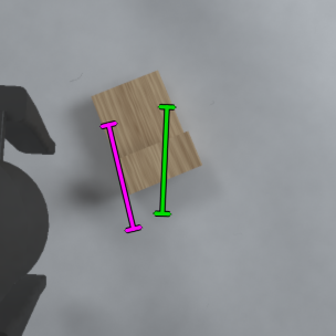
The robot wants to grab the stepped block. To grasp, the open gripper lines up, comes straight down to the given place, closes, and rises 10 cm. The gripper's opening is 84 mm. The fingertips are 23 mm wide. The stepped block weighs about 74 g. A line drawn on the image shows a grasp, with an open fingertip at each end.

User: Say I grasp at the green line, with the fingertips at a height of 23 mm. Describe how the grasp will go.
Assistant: It's held firmly, and lifts cleanly.
